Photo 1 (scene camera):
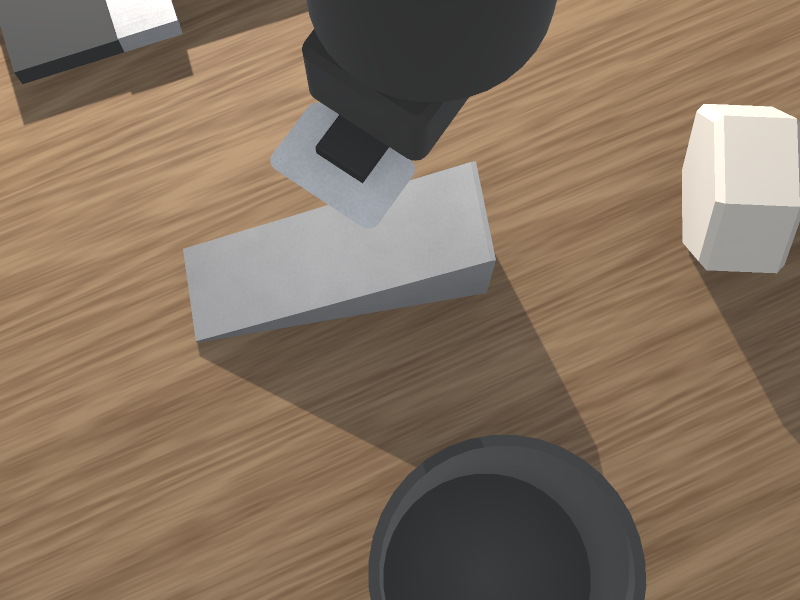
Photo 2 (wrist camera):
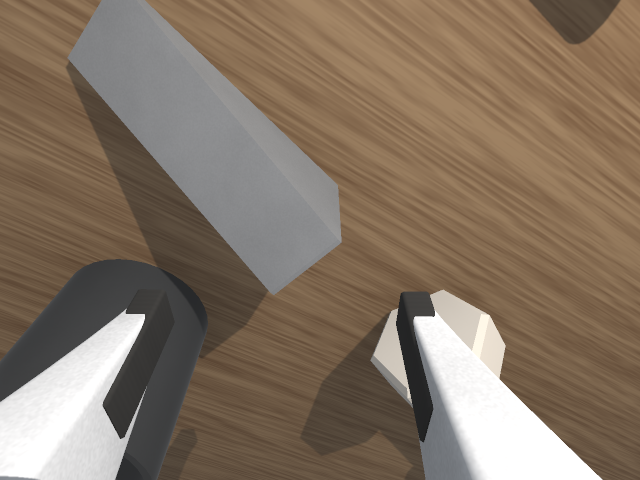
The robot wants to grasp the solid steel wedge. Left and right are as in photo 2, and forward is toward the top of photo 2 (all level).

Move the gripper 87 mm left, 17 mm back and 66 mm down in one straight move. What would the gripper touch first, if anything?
Nothing
